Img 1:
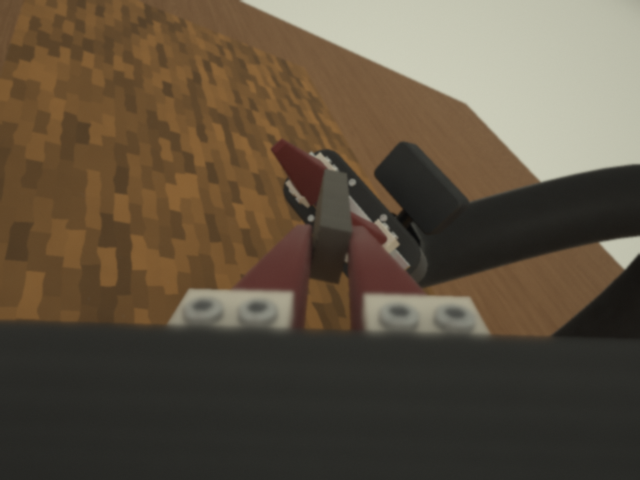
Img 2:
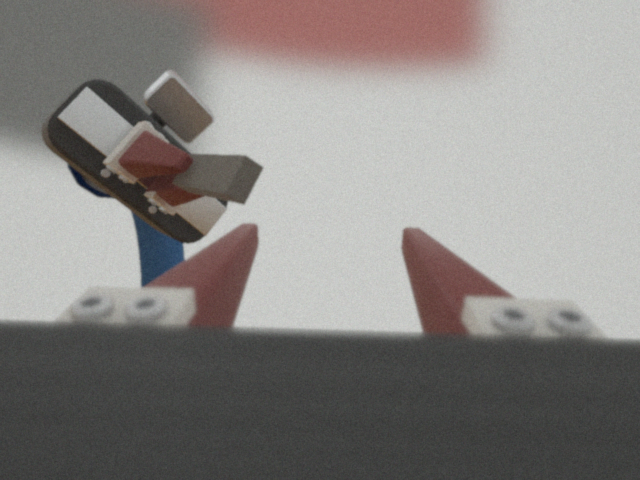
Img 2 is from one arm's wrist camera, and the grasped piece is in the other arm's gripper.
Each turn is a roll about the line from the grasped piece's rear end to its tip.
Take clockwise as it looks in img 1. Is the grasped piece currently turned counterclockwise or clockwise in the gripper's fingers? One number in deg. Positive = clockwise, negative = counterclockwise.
11

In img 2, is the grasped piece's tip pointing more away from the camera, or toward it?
Toward

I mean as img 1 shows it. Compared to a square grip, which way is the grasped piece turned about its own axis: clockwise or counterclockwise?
Clockwise

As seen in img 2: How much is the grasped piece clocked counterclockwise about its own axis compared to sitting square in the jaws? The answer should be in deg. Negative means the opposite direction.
11

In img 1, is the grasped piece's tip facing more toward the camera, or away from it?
Away
